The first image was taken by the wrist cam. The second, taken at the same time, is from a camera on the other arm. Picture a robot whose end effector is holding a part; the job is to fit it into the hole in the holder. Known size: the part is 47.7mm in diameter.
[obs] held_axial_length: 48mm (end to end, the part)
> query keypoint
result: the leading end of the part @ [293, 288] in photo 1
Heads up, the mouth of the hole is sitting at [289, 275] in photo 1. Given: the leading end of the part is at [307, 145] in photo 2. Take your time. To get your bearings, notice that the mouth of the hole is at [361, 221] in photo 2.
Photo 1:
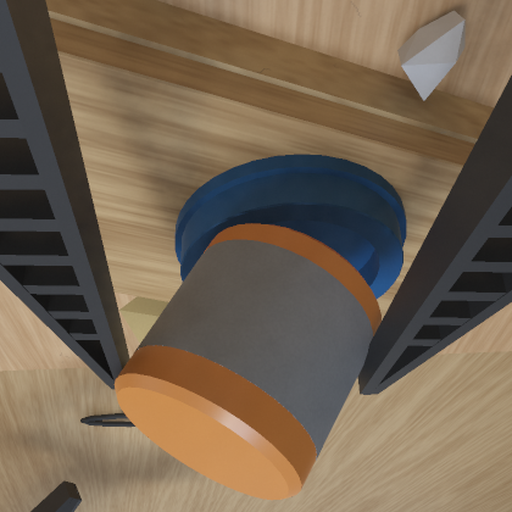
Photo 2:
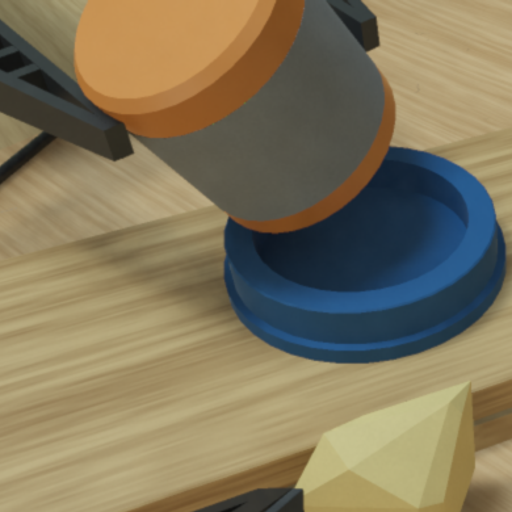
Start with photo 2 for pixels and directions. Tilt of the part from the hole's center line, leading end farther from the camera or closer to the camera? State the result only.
farther
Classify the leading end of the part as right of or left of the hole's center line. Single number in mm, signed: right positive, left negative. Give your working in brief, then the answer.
Leading end at [307, 145], hole at [361, 221]
Gap along the axis ≈ 13.9 mm
Pushed straight in, it lands at [317, 195]
Its miss has a component of 39.2 px left
Scale that way ≈ 4.31 px/mm
Offset = 39.2 / 4.31 = 9.1 mm
So: -9.1
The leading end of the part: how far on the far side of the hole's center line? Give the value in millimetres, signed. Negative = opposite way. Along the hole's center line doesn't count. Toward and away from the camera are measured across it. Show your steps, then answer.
Photo 2: leading end at [307, 145], hole at [361, 221]
Photo 1: leading end at [293, 288], hole at [289, 275]
Let g be the gap along the axis, d the offset away from photo 2's camera, and s the offset to the right in photo 2
s ≈ -9.1 mm
In photo 2 it looks 18.4 mm out along the axis: 0.8 g + 0.6 d + 0.01 s = 18.4
In photo 1 it looks 3.4 mm out along the axis: 0.84 g - 0.42 d + 0.35 s = 3.4
Solving: g = 13.9 mm, d = 12.2 mm
So: 12.2
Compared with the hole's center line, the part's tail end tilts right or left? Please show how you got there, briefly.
Leading end at [307, 145]
30 mm back along its center line: [226, 62]
If it were straight, that would be at [283, 23]
The difference has a component of 62.5 px left
At about 4.96 px/mm, that's 62.5 / 4.96 = 12.6 mm
Its tail end leans asin(12.6 / 30) = 25° that way, so its leading end points right
So: left
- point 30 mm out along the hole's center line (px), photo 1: [294, 370]
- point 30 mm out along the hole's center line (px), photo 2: [343, 108]
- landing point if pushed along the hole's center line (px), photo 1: [290, 243]
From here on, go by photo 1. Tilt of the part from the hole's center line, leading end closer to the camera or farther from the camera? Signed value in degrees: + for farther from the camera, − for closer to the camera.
6
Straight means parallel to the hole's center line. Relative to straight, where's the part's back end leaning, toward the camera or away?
It's leaning toward the camera.
